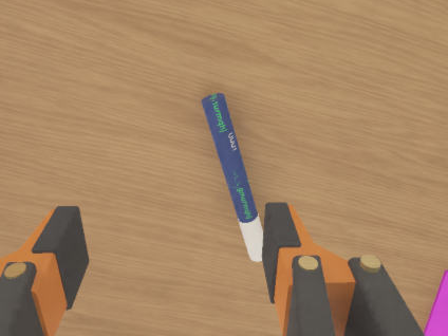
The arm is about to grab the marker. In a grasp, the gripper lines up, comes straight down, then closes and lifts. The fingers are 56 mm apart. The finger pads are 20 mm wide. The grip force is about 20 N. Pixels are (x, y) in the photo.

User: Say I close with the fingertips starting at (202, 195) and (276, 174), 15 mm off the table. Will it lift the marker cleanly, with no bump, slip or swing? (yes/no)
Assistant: no
